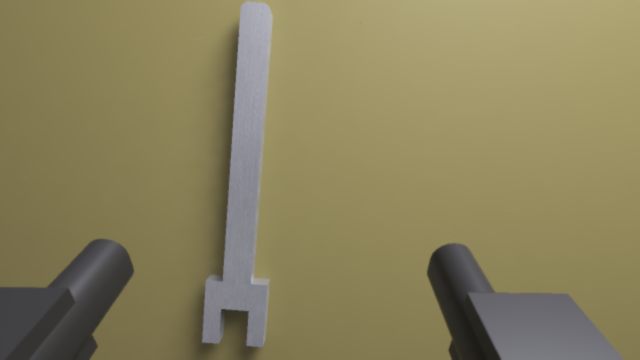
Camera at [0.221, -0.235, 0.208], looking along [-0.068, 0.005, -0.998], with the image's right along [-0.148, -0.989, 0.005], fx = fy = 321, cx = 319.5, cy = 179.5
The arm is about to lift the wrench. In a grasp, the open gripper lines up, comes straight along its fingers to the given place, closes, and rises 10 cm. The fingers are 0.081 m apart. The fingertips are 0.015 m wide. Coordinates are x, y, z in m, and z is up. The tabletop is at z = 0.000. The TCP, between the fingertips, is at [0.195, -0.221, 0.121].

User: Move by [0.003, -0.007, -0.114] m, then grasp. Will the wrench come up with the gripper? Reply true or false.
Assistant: false

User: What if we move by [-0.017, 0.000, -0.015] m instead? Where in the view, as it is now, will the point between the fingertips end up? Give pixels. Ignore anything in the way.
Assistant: [294, 297]

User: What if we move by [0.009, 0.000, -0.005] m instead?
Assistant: [277, 224]

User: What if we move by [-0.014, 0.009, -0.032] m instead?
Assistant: [273, 274]

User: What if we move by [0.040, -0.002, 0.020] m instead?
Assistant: [247, 100]

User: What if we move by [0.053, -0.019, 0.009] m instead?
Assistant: [322, 42]

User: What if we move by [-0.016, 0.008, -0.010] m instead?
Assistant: [268, 304]
